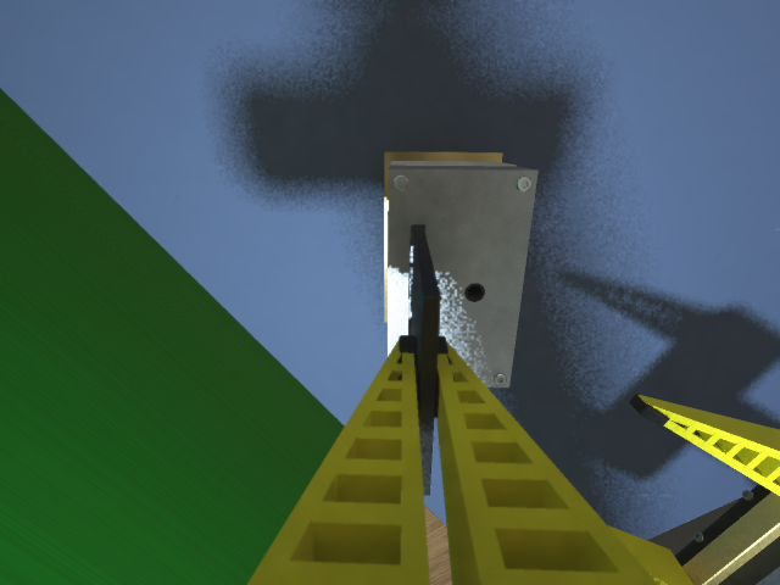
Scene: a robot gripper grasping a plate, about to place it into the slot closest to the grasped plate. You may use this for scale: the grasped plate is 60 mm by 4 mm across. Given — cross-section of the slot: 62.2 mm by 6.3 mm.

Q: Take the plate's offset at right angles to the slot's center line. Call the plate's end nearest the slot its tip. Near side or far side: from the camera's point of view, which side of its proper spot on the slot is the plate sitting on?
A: Near side
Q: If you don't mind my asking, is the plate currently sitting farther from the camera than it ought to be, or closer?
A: closer
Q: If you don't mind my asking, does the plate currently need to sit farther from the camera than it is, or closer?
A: farther
